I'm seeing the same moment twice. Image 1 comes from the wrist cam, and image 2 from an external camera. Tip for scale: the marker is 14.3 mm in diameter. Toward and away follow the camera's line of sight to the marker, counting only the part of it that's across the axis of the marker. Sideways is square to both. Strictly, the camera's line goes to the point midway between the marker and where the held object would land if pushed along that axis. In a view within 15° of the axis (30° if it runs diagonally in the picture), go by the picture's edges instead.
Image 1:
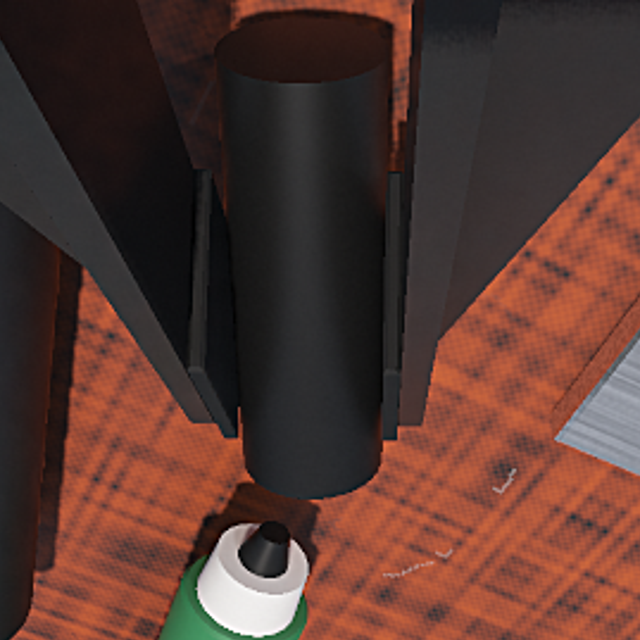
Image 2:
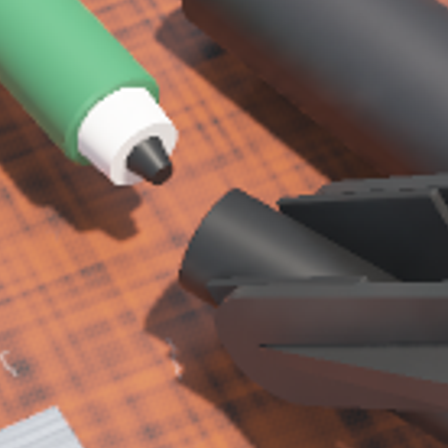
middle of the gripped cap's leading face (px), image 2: (209, 237)
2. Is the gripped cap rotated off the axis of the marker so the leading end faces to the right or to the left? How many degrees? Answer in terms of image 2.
17° left
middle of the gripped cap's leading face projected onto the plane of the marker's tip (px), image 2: (158, 182)
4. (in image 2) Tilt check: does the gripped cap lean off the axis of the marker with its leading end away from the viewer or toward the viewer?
toward
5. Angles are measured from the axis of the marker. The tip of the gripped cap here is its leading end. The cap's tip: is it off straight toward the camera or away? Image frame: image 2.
Toward, by 12°.
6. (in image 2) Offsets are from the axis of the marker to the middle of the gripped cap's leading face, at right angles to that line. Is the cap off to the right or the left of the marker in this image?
The left
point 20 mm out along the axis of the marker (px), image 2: (241, 260)
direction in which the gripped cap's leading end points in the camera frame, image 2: [-0.79, -0.45, 0.42]
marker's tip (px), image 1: (275, 532)
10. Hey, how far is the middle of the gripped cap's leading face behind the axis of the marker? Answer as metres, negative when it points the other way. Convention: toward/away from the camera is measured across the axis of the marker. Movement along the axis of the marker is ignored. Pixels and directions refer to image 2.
0.0006
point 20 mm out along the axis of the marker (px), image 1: (324, 421)
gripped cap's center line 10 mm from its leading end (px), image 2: (265, 270)
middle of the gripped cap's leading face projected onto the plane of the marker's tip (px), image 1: (281, 528)
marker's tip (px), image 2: (163, 175)
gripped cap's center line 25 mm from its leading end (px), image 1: (308, 282)
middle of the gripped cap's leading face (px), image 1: (313, 457)
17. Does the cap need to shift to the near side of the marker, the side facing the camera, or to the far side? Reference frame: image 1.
near
